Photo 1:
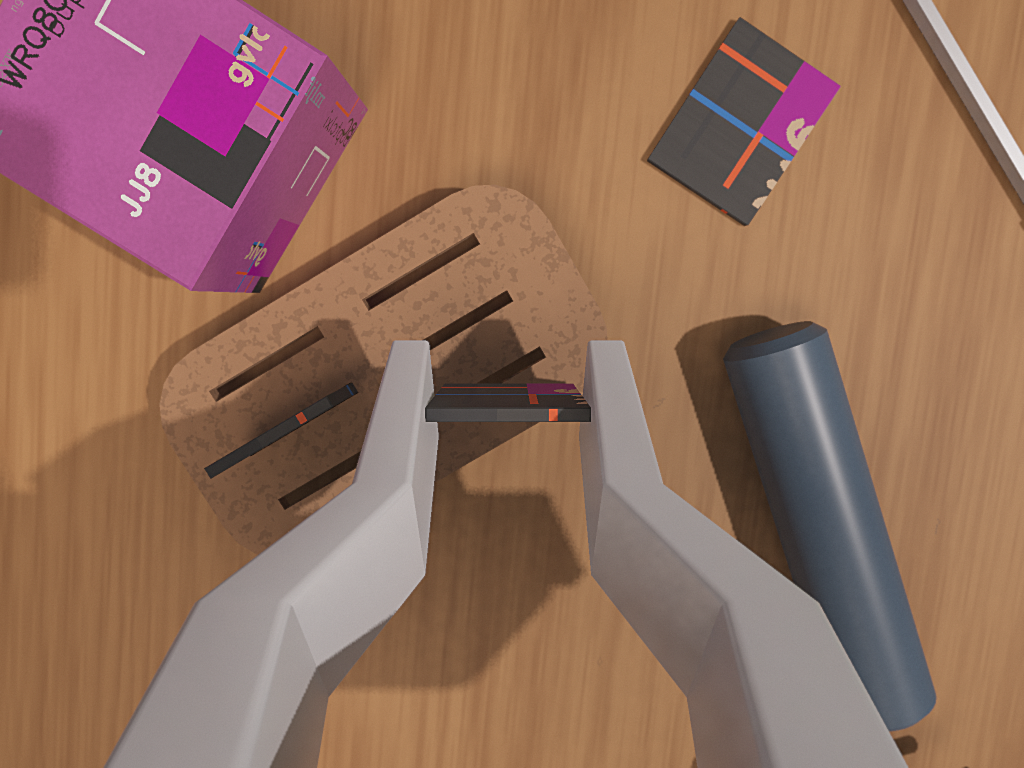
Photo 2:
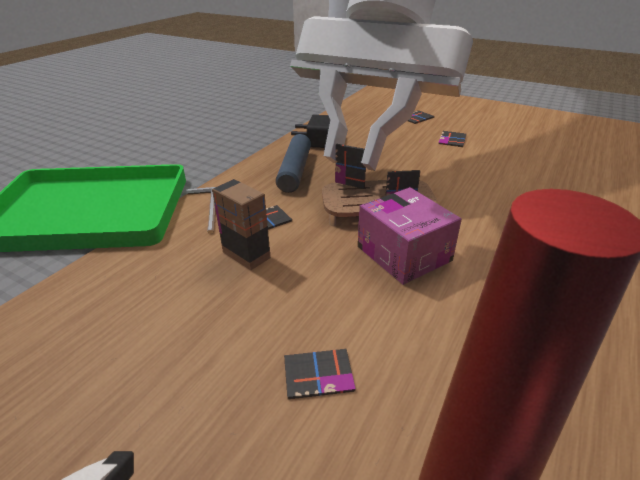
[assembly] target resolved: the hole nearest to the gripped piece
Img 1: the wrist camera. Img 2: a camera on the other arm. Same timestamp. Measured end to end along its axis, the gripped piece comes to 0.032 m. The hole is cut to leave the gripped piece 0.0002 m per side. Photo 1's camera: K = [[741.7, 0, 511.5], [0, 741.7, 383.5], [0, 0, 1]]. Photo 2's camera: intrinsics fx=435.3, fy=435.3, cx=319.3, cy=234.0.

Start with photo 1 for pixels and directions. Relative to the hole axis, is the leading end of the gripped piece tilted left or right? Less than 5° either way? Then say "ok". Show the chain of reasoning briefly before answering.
Leading end at (508, 388)
30 mm back along its center line: (508, 412)
If it were straight, that would be at (508, 412)
The difference has a component of 0.0 px right
At about 6.8 px/mm, that's 0.0 / 6.8 = 0.0 mm
Its rear end leans asin(0.0 / 30) = 0° that way
Final answer: ok
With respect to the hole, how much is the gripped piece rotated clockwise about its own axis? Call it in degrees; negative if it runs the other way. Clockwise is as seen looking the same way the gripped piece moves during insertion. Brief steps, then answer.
Across its leading end, its midline runs from (444, 388) to (573, 388)
Matched to the hole, that would run from (454, 420) to (564, 356)
So it's rolled about 30° clockwise
Final answer: 30
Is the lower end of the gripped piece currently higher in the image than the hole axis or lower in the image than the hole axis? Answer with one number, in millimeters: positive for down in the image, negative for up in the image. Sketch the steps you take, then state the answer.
Leading end at (508, 388), hole at (487, 384)
Gap along the axis ≈ 1.7 mm
Pushed straight in, it lands at (509, 387)
Its miss has a component of 3.6 px down in the image
Scale that way ≈ 5.24 px/mm
Offset = 3.6 / 5.24 = 0.7 mm
Final answer: 0.7
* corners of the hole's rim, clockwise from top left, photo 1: (429, 410), (539, 346), (546, 357), (435, 421)
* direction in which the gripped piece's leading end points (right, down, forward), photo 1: [0.00, -0.11, 0.99]
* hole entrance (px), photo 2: (354, 188)
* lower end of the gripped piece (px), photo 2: (349, 185)
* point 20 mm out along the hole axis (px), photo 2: (355, 165)
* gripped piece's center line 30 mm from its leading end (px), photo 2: (351, 149)
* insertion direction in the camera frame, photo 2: [0.01, 0.82, 0.58]
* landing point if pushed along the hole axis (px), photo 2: (349, 187)
